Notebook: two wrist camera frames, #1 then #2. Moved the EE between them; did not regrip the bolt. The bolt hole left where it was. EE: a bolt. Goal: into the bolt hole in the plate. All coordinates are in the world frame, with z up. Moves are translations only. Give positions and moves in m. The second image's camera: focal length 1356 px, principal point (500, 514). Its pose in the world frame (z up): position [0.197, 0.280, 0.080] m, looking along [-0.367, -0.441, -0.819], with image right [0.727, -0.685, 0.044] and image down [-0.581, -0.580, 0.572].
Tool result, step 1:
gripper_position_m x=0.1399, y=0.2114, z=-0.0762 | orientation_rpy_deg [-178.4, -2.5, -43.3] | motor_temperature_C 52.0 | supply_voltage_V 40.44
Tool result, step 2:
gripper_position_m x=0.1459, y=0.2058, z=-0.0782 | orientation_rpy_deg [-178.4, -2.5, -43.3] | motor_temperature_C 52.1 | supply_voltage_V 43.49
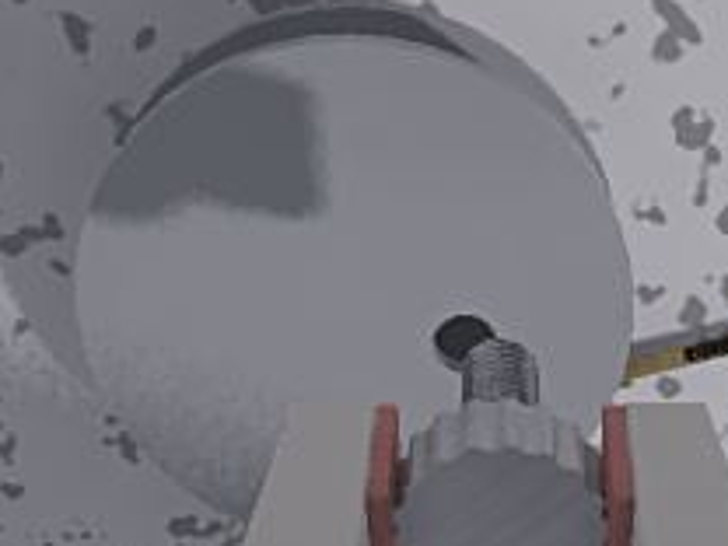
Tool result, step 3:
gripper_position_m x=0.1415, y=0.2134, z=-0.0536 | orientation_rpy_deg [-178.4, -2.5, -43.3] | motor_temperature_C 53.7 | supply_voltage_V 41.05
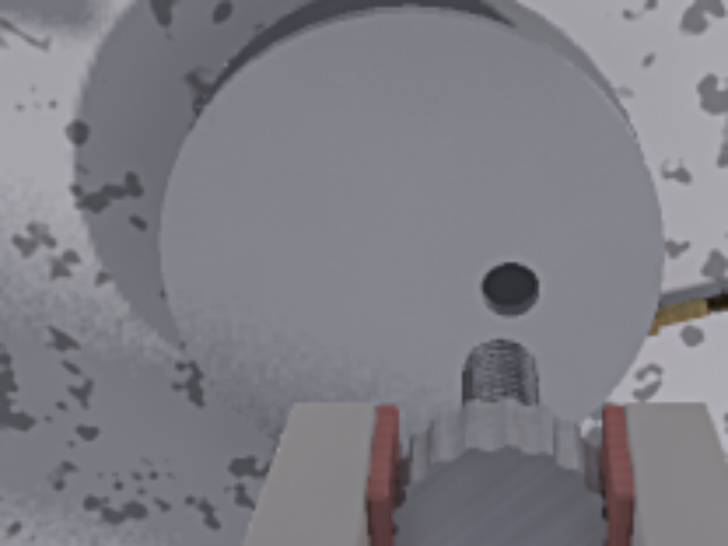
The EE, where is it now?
x=0.1415, y=0.2134, z=-0.0536
